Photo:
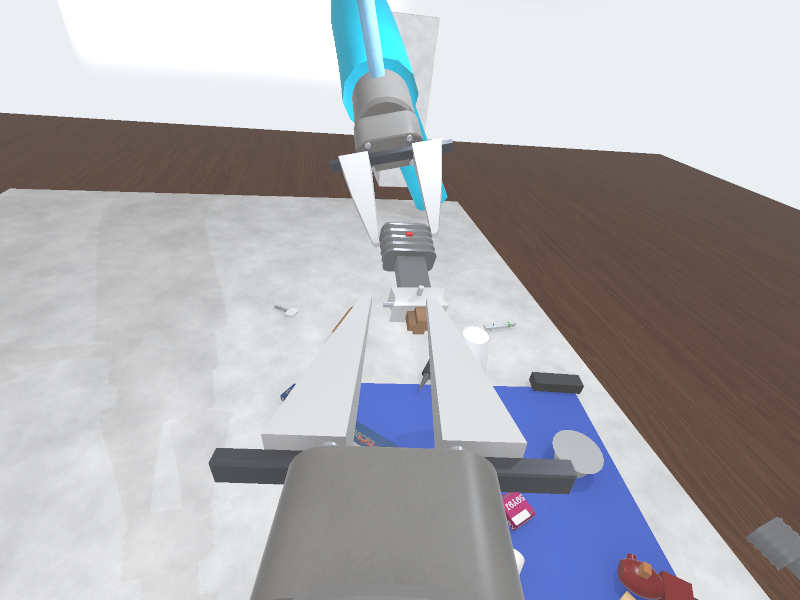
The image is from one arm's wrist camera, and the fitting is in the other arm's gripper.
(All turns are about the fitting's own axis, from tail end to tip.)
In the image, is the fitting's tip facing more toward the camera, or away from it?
Toward

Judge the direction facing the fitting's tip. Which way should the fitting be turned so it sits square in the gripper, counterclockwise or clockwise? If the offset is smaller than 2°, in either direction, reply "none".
Counterclockwise

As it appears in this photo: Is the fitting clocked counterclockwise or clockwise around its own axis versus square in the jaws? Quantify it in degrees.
Clockwise, 16°
